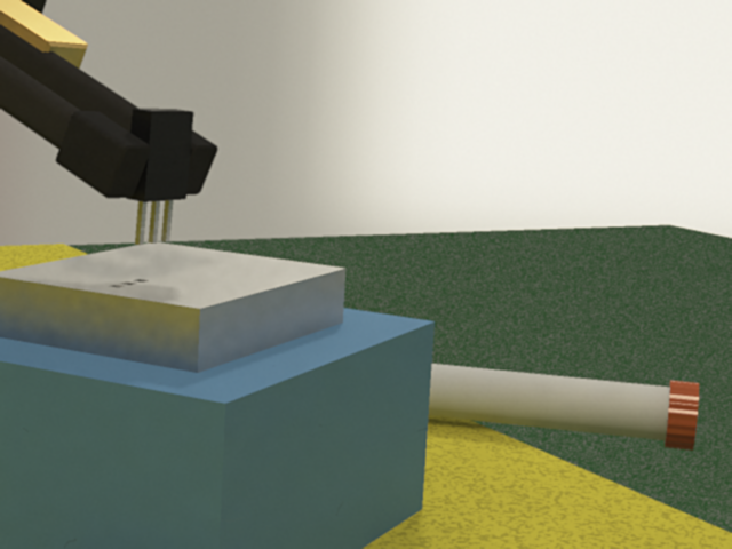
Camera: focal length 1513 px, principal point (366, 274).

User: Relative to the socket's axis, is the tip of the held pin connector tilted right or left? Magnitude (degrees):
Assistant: left, 3°
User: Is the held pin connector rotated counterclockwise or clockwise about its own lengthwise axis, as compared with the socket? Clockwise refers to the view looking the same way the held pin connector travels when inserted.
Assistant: clockwise
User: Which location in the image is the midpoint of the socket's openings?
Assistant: (128, 283)
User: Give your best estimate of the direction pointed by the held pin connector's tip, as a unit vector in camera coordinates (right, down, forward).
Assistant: [-0.11, 0.98, 0.16]
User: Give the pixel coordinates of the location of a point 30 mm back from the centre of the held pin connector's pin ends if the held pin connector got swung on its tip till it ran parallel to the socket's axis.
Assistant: (156, 122)
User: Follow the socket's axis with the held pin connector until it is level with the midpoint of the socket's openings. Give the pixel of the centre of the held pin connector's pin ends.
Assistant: (151, 282)
